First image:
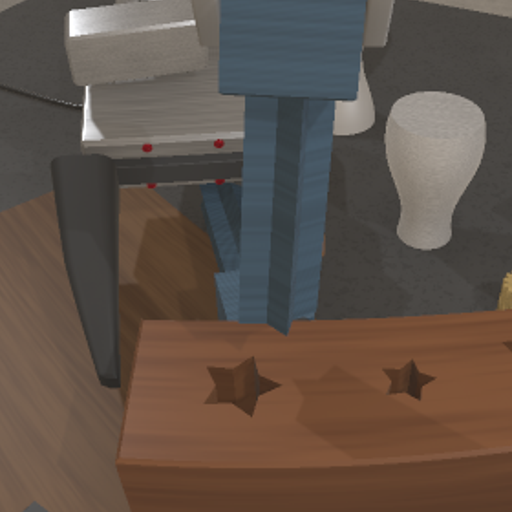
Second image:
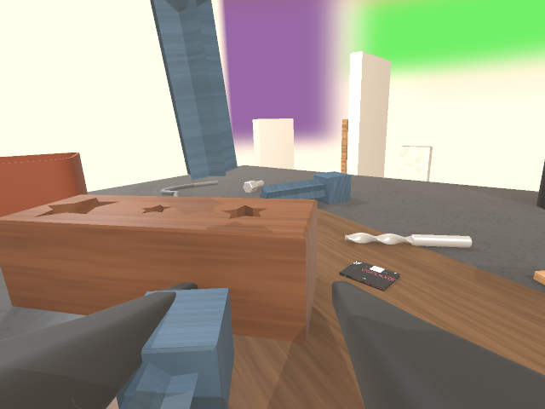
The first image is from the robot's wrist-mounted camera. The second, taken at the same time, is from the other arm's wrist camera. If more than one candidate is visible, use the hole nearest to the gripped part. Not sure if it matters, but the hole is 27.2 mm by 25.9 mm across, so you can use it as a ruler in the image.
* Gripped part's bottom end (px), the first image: (274, 309)
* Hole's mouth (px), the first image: (239, 385)
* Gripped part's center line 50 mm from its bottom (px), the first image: (281, 177)
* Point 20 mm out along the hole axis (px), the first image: (236, 346)
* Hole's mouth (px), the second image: (244, 211)
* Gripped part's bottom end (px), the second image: (211, 172)
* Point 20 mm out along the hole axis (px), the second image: (242, 176)
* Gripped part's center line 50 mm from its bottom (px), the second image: (191, 64)
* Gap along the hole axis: 23.9 mm
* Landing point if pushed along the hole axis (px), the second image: (215, 218)
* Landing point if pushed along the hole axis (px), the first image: (275, 357)
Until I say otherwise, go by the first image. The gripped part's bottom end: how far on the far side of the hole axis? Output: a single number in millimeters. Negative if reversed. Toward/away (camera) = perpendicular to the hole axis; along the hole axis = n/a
12.1
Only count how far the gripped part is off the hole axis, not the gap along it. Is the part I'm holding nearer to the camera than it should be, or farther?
It's farther than it should be.
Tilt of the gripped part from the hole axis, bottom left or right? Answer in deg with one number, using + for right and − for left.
-3.7
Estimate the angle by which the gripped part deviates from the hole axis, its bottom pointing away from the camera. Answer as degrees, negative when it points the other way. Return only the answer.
-5.3
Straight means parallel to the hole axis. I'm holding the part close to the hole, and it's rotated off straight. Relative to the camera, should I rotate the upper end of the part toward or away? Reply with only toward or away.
toward
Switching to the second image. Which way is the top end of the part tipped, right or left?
It's tipped left.
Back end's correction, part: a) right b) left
a
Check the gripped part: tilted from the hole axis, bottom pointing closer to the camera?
No
